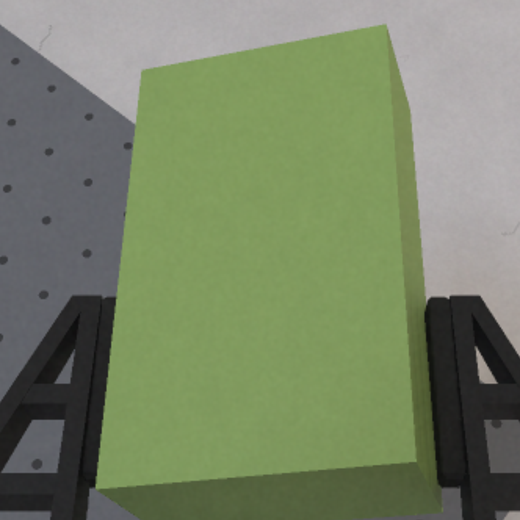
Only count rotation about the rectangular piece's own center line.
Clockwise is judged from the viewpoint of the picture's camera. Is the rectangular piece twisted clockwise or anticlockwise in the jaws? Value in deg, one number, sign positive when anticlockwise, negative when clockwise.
15.4
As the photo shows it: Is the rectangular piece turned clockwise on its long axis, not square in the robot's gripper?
no
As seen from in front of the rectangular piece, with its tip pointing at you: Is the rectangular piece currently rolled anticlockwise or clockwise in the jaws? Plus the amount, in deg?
clockwise, 15.4°
